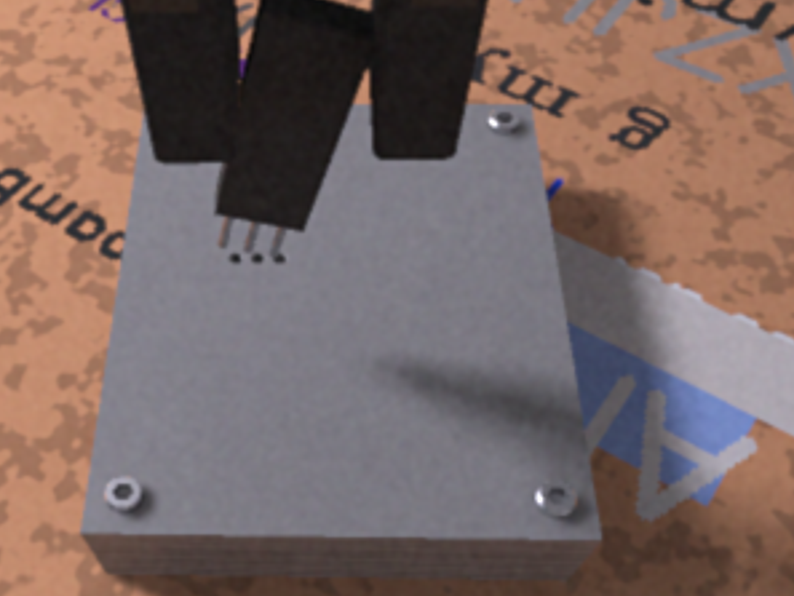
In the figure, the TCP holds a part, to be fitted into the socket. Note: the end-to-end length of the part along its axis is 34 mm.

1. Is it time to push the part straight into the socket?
No. Tilt the part's top 15.7° to the left and 3.4° further from the camera, pivoting on its lower end. Move the part 0.001 m to the right and 0.012 m further from the camera. Then push it straight in.
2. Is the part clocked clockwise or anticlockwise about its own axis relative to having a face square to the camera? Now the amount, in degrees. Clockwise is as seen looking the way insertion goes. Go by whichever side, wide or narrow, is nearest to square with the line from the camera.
anticlockwise, 11.4°
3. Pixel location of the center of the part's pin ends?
(248, 249)
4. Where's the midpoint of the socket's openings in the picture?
(258, 258)
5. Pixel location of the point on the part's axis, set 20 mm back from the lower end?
(285, 127)
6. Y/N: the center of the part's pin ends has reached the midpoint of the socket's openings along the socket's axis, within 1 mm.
no
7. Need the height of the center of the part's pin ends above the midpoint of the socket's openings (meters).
0.015 m
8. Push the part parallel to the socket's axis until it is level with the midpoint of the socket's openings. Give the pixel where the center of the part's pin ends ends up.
(254, 321)
